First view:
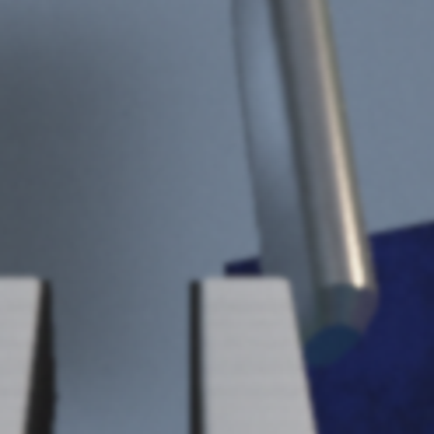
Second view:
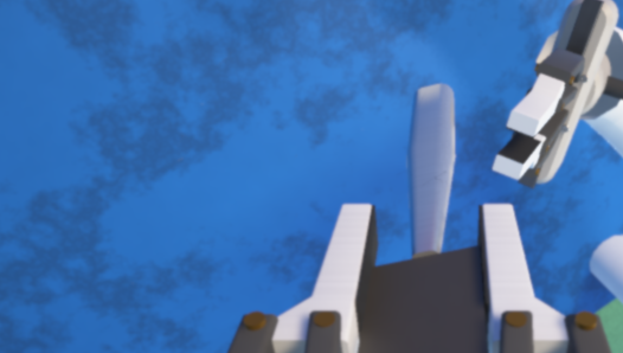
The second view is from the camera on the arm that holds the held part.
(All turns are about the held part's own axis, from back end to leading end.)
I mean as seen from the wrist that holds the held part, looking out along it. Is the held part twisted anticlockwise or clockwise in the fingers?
Anticlockwise

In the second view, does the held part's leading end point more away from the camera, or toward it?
Away
